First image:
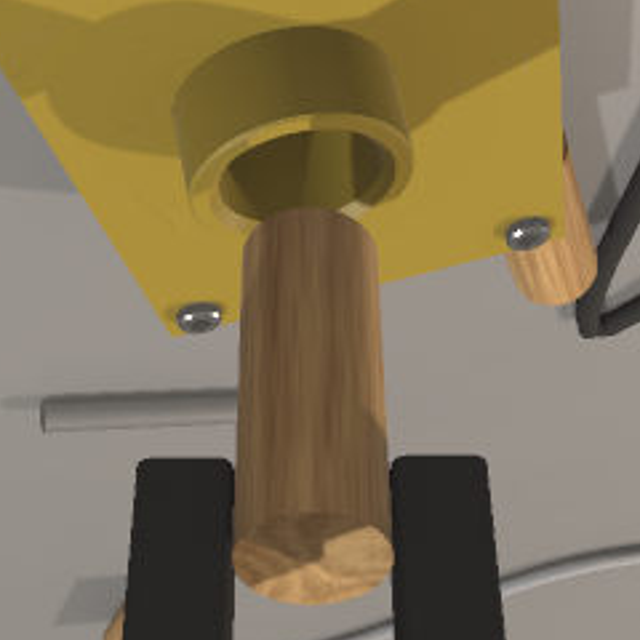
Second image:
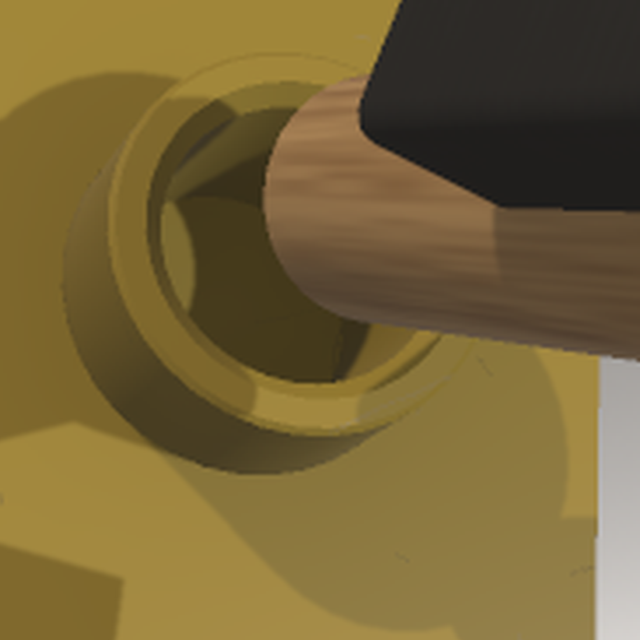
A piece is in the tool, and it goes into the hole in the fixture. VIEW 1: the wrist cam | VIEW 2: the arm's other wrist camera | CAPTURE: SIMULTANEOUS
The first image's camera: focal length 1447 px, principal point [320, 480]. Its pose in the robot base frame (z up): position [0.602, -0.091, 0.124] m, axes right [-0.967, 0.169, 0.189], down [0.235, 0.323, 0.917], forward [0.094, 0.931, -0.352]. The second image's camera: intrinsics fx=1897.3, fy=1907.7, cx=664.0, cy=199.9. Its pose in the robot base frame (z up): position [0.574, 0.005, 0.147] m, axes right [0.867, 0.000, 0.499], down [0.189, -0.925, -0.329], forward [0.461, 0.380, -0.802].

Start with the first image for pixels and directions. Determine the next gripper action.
Tilt the piece's tail end 7.9 degrees right and 18.4 degrees away from the camera, pivoting on its tip. Then slide it straight in.
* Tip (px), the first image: [310, 259]
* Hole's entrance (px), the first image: [303, 186]
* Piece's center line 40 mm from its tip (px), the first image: [312, 554]
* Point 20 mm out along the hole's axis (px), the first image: [337, 342]
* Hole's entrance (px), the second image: [311, 236]
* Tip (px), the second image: [380, 198]
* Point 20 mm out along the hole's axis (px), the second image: [435, 124]
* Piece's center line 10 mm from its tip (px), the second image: [459, 200]
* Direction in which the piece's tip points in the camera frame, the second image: [-0.57, -0.01, 0.82]
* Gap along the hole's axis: 0.96 cm
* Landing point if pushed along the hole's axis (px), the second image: [324, 247]
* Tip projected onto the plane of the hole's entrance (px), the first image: [294, 186]
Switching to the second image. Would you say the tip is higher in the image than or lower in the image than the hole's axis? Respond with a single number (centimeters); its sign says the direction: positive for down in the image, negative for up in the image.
0.06
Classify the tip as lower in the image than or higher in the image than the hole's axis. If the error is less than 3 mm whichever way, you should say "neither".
neither
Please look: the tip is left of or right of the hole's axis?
Right
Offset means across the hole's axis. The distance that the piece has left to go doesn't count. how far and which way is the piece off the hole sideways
0.9 mm right
